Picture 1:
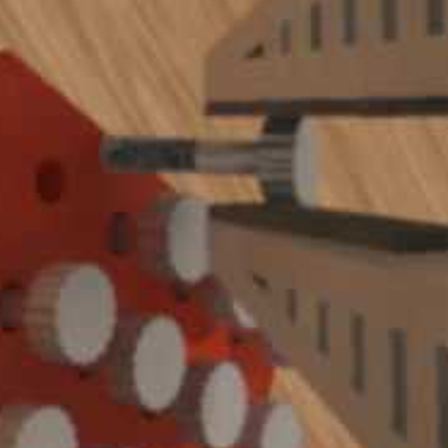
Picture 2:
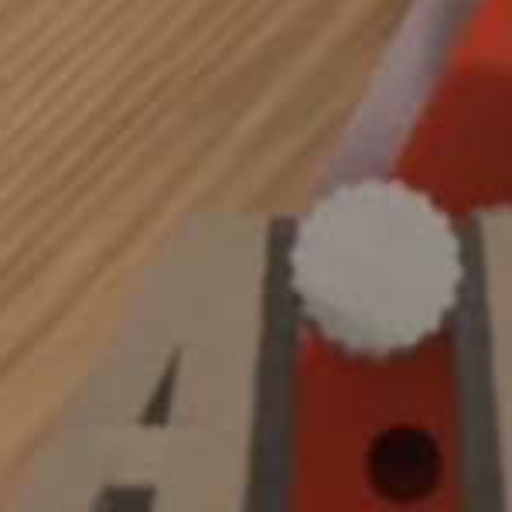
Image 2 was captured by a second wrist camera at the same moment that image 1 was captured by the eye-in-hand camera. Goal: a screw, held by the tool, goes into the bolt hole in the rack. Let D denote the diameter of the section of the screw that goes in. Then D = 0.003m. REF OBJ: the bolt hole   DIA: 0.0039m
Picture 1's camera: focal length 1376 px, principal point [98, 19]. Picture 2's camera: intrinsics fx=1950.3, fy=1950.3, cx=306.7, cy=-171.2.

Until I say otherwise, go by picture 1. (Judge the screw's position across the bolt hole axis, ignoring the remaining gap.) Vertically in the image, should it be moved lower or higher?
Lower
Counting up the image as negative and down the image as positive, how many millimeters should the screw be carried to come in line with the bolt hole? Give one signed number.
+2.4 mm
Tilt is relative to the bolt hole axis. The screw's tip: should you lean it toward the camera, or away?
away
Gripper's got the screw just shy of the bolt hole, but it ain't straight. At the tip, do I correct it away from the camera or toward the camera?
Away
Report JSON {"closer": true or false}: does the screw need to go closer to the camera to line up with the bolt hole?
{"closer": true}
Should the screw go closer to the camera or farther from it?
Closer
